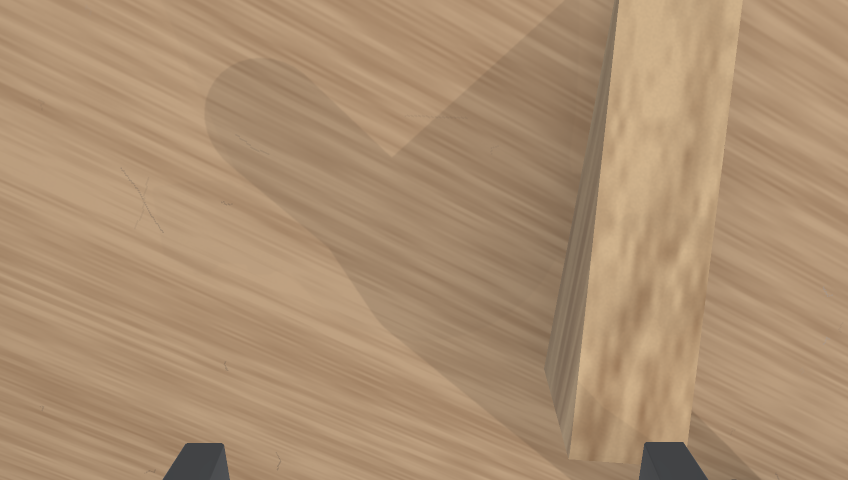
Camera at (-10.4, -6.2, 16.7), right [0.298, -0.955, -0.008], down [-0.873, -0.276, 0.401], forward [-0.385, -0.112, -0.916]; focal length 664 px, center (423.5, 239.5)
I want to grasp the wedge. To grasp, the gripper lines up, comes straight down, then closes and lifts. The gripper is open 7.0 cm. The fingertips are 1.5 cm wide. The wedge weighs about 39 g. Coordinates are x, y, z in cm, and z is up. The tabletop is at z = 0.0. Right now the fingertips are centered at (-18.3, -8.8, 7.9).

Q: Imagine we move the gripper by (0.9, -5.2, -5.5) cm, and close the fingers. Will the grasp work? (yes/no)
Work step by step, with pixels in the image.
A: Open fingertips: (501, 341) and (781, 339)
Their height above the table: 2.4 cm
Way in: clear.
The fingers overlap it by 0.9 cm from their tips.
Width at the pads: 2.8 cm
Once gripped, the pads press on it head-on.
Weight: about 39 g
Center of mass: (630, 278), 1.2 cm horizontally from the middle of where it's gripped
The pads can hold that.
Answer: yes

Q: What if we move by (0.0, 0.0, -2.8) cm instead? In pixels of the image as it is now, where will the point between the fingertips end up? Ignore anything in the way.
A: (432, 380)

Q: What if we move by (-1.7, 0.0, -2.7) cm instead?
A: (408, 444)

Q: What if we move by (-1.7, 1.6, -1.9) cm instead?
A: (332, 450)

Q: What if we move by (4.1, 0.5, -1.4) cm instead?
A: (481, 223)
